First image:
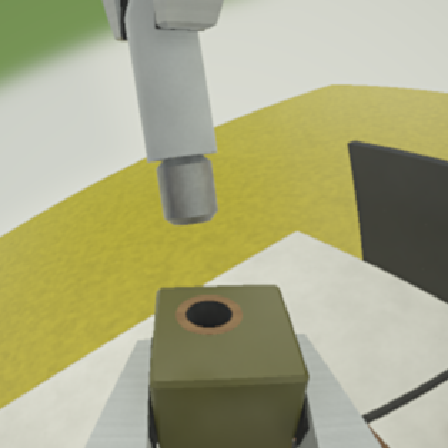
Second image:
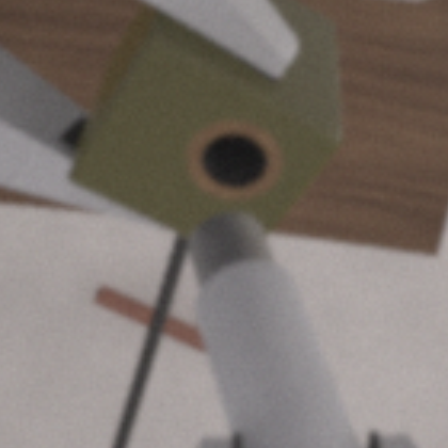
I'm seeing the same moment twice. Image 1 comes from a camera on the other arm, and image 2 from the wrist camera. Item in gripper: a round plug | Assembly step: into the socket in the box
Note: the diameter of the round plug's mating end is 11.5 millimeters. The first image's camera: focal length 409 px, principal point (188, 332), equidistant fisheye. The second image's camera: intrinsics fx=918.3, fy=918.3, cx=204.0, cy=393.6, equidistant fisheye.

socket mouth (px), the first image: (209, 313)
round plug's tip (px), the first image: (192, 221)
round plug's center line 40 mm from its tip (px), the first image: (163, 40)
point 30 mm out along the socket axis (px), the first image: (208, 199)
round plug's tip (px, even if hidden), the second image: (223, 235)
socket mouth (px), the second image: (234, 161)
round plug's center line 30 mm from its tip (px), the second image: (275, 386)
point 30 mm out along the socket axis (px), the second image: (221, 274)
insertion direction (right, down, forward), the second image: [0.09, -0.75, 0.66]
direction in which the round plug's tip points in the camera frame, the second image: [-0.21, -0.76, 0.62]
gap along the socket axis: 25.9 mm
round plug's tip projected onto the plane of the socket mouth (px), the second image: (234, 141)
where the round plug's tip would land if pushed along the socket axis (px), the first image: (195, 319)
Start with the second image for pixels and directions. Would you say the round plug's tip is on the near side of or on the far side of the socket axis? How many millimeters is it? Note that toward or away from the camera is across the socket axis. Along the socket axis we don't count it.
near side, 4.1 mm
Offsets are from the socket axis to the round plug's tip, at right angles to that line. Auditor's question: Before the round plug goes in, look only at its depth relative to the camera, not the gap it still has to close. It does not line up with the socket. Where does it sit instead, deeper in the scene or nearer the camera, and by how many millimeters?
Nearer the camera, 4.1 mm
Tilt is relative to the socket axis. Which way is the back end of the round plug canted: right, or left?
It's canted right.
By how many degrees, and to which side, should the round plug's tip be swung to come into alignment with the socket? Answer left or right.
17 degrees, right
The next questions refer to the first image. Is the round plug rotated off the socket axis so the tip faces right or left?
right
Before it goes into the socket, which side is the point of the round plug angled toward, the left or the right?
It's angled toward the right.
